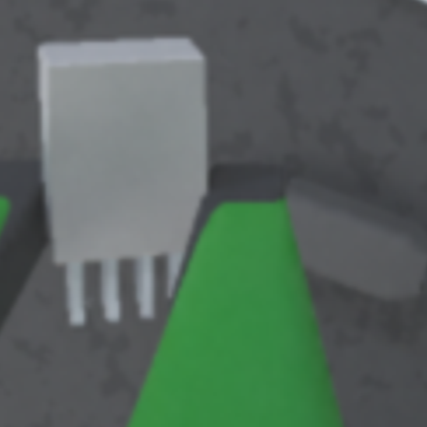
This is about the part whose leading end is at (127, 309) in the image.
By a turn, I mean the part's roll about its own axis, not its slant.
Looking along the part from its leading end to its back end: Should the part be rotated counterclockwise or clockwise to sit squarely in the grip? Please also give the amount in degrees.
Counterclockwise, 18°
